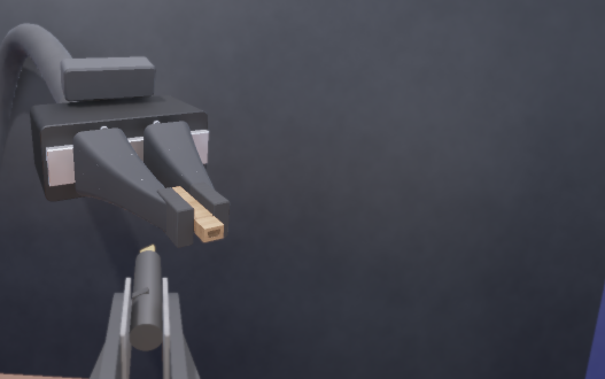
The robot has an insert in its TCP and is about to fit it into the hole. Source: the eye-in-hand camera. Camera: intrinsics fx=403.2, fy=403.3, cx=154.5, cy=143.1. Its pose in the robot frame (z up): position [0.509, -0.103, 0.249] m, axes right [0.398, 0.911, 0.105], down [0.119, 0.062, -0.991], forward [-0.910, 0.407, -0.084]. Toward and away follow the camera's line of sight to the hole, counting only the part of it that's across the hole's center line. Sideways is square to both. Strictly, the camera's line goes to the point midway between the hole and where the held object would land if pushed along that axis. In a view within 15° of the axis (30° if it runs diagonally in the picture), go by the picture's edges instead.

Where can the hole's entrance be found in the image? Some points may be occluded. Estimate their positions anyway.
x=213, y=233
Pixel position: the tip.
x=148, y=249
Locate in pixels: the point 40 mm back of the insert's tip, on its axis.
x=146, y=331
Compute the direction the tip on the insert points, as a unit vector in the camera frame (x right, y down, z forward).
[0.00, -0.30, 0.96]
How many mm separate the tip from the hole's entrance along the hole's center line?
5.0 mm
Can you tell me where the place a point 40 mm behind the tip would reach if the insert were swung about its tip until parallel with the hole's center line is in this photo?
x=200, y=324
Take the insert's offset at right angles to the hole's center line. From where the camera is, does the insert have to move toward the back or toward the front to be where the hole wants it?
back
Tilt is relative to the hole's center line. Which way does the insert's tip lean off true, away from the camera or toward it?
Away
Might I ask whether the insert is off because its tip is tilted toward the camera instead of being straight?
No
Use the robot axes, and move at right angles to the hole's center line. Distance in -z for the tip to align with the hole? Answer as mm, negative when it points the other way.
-2.8
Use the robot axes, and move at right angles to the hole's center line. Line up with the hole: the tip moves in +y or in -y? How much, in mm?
+y, 30.2 mm
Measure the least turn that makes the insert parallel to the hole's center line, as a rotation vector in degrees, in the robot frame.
[4, -3, 21]
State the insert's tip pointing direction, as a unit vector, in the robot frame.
[-0.90, 0.37, 0.21]
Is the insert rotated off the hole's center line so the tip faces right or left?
Right
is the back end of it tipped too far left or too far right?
left
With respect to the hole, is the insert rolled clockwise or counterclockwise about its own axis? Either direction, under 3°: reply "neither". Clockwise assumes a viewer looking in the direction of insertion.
Counterclockwise
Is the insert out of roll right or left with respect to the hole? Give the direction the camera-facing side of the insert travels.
Left
